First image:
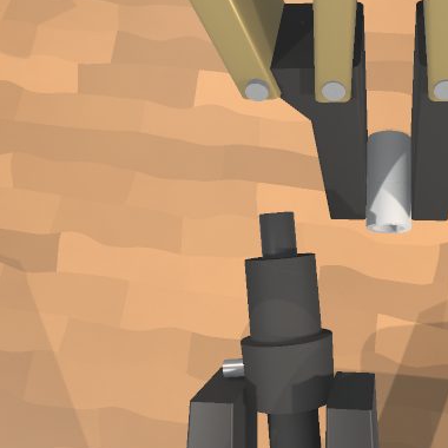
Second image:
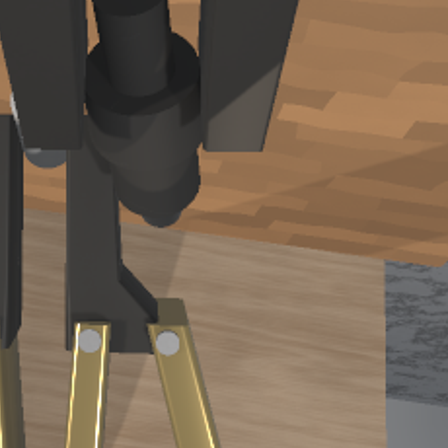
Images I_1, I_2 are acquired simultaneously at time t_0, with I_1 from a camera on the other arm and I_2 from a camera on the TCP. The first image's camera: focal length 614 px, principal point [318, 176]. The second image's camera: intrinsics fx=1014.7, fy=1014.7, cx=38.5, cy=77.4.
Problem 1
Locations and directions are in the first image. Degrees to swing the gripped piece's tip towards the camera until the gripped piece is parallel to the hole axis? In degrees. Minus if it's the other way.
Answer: -15

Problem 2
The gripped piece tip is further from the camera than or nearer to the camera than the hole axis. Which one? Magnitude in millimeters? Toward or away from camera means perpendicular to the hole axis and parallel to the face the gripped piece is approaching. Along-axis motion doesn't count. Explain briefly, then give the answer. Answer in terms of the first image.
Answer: The first image: tip at [276, 212], hole at [388, 228]
The second image: tip at [161, 211], hole at [38, 99]
Let g be the gap along the axis, d the offset away from the first image's camera, and s the offset to the right in the first image
s ≈ -26.0 mm
In the first image it looks -3.0 mm out along the axis: 0.97 g + 0.23 d + 0.02 s = -3.0
In the second image it looks -24.8 mm out along the axis: 0.42 g + 0.86 d + 0.29 s = -24.8
Solving: g = 2.5 mm, d = -21.3 mm
=> nearer, 21.3 mm

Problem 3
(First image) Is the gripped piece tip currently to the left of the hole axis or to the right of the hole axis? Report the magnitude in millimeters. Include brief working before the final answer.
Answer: Tip at [276, 212], hole at [388, 228]
Gap along the axis ≈ 2.5 mm
Pushed straight in, it lands at [277, 201]
Its miss has a component of 111.8 px to the left
Scale that way ≈ 4.3 px/mm
Offset = 111.8 / 4.3 = 26.0 mm
=> left, 26.0 mm
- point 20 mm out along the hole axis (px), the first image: [388, 310]
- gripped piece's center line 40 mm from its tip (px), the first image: [291, 401]
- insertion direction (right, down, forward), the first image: [0.04, -0.95, 0.31]
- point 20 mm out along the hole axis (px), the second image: [28, 53]
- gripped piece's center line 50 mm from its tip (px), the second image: [133, 23]
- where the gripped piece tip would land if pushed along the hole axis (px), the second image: [161, 215]

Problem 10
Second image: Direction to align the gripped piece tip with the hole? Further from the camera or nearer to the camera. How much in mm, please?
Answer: further, 26.1 mm
